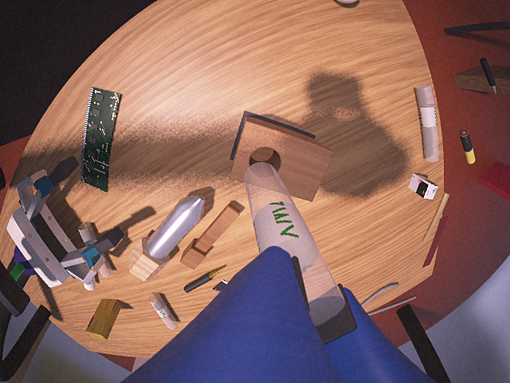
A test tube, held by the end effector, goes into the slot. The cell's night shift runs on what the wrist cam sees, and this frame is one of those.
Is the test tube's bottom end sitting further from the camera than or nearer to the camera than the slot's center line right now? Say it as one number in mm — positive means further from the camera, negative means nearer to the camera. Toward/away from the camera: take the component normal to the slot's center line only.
4
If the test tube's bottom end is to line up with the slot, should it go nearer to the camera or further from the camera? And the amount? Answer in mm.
4 mm nearer
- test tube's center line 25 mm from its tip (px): (269, 201)
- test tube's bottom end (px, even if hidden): (260, 177)
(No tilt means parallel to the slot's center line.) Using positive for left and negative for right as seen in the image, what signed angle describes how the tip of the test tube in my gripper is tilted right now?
4.8°
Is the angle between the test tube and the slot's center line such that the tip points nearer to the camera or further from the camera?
nearer
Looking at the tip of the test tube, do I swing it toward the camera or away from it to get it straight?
Away
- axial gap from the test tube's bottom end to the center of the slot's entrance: 11 mm
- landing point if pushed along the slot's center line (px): (259, 170)
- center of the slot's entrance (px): (265, 163)
